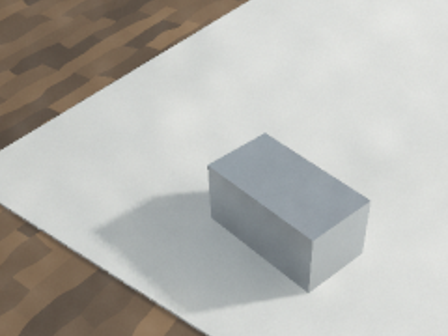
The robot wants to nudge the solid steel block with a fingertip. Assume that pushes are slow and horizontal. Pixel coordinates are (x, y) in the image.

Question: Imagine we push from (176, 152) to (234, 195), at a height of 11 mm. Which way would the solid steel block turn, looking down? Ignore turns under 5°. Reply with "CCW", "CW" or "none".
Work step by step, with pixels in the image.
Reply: In the image, it goes mostly right.
The center of mass is at (286, 209).
The push's line passes below the center of mass.
Pushing right, below the center of mass, turns it counterclockwise.
Answer: CCW
